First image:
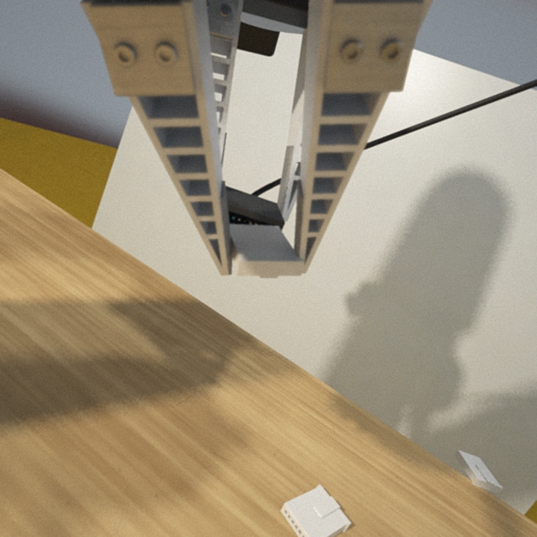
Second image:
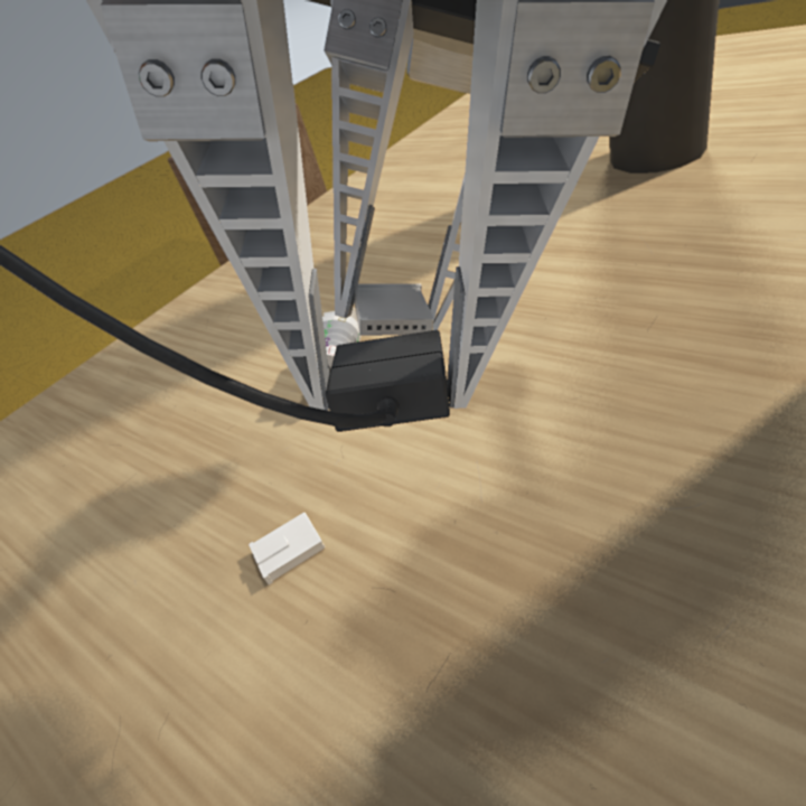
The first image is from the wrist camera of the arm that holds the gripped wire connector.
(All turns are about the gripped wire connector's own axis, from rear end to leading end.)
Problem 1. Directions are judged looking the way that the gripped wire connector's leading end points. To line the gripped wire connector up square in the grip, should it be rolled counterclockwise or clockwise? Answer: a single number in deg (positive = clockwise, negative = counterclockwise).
-10
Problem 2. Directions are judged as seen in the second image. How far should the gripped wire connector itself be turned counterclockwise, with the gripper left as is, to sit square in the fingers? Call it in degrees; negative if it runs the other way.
-10
